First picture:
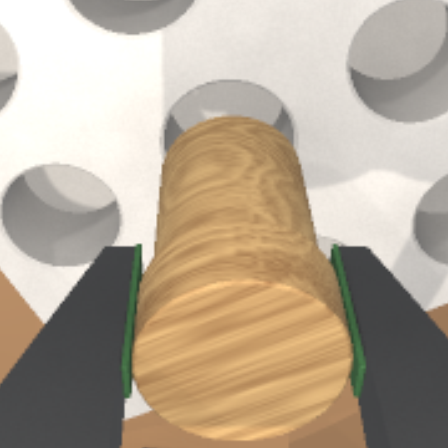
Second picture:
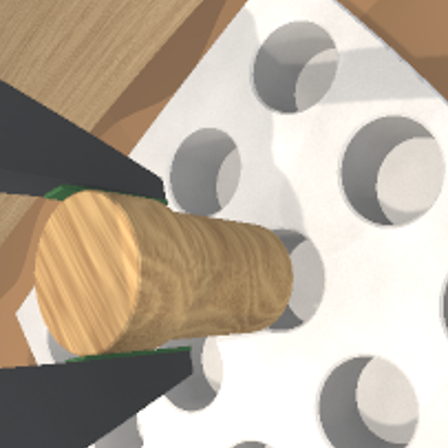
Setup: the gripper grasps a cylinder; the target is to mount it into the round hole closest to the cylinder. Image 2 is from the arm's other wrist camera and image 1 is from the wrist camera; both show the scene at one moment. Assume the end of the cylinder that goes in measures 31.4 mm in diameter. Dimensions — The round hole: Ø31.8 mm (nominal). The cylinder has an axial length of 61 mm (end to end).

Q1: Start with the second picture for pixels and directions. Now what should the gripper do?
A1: It's lined up and straight, so slide it straight in.
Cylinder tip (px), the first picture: (231, 179)
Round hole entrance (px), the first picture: (229, 143)
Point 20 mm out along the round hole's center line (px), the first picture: (231, 184)
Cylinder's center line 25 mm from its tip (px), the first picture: (235, 243)
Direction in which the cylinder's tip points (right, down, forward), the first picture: [0.00, -0.62, 0.79]
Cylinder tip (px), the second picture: (246, 278)
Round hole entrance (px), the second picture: (278, 279)
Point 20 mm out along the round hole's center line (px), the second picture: (241, 278)
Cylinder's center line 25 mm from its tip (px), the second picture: (189, 276)
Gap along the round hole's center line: 17.4 mm
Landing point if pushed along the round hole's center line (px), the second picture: (278, 279)
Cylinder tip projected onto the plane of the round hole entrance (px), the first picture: (229, 143)
